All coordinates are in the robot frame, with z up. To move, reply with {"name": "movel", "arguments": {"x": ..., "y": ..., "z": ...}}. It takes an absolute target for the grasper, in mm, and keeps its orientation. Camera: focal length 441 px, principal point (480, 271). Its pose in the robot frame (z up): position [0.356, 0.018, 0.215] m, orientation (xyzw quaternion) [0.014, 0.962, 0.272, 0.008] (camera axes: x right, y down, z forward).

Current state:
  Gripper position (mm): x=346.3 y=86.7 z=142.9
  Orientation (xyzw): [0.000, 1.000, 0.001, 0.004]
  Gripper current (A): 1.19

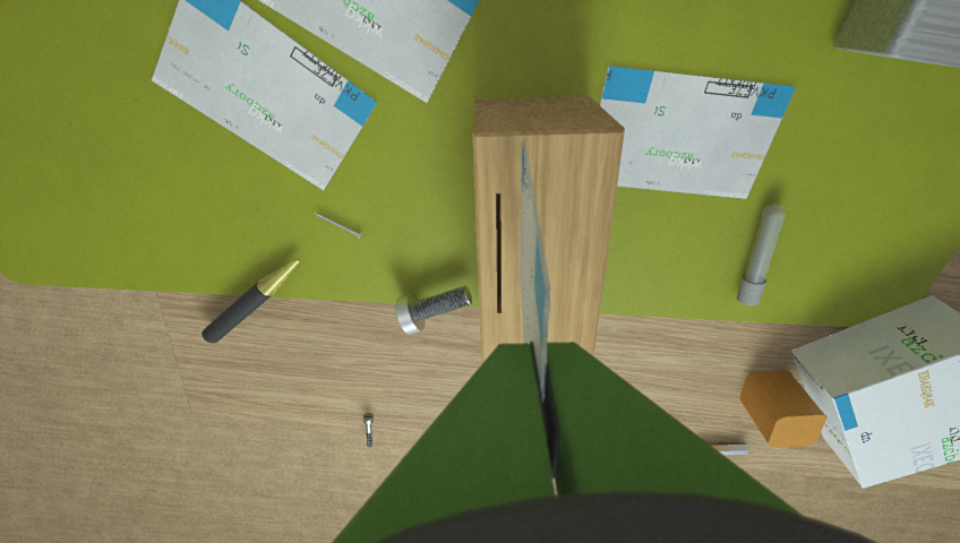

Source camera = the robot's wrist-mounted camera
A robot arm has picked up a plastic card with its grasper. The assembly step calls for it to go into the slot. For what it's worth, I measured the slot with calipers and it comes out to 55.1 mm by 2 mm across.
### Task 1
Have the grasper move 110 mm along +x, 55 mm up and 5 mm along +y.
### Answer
{"name": "movel", "arguments": {"x": 456.3, "y": 91.7, "z": 197.9}}
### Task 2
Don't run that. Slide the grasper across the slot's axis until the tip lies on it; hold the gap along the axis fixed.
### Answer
{"name": "movel", "arguments": {"x": 354.6, "y": 108.3, "z": 142.9}}
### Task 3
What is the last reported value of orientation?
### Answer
[0.000, 1.000, 0.001, 0.004]
